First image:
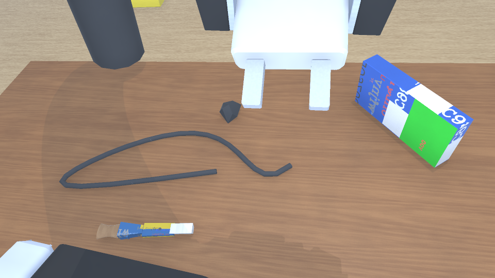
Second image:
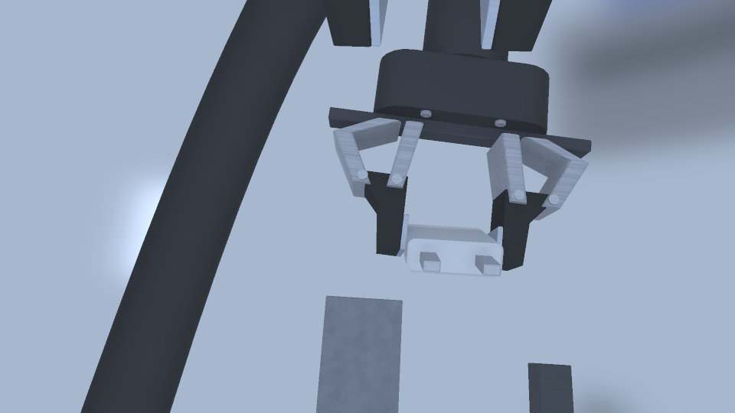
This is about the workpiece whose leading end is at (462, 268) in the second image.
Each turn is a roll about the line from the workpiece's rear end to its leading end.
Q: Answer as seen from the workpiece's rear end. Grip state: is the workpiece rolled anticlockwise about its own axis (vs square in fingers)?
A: No
